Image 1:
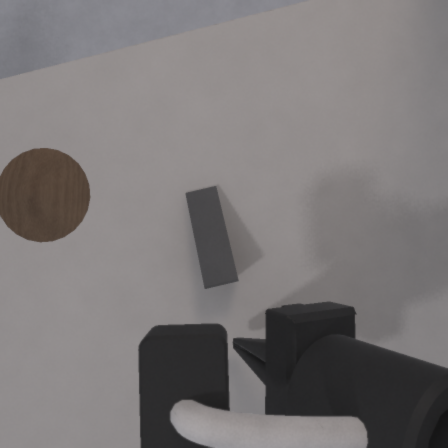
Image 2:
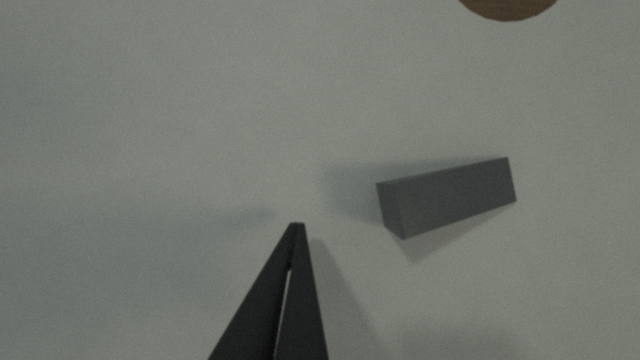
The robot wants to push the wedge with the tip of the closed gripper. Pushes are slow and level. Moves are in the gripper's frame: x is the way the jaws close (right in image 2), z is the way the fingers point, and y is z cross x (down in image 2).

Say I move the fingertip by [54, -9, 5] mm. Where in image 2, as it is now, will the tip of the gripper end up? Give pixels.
[396, 209]

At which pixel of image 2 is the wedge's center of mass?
[434, 196]

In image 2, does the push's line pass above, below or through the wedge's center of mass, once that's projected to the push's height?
Through it

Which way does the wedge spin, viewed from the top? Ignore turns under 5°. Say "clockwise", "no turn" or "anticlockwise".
no turn

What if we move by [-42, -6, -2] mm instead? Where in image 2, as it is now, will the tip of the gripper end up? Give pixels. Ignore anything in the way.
[218, 217]
